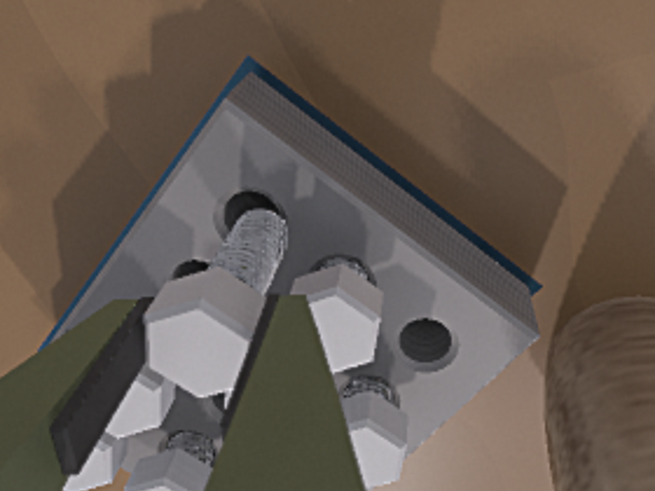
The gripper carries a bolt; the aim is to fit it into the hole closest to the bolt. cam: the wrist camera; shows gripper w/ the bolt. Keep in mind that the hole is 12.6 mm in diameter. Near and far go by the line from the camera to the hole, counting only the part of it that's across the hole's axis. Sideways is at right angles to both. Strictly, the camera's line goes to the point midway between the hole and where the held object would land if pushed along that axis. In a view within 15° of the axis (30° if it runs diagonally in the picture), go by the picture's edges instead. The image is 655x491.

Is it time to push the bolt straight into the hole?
Not yet. Swing the bolt's rear end 4.8° closer to the camera, pivoting on its tip. Shift the bolt 4 mm left and 1 mm closer to the camera. Then guide it straight in.
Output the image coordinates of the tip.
(263, 232)
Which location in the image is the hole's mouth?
(250, 220)
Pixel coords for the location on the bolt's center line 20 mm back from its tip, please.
(236, 281)
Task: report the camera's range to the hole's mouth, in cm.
16.1 cm
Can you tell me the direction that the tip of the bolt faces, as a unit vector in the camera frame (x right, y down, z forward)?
[0.08, -0.51, 0.86]
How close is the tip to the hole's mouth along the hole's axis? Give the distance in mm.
1 mm
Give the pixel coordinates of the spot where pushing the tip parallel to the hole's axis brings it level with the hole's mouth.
(263, 230)
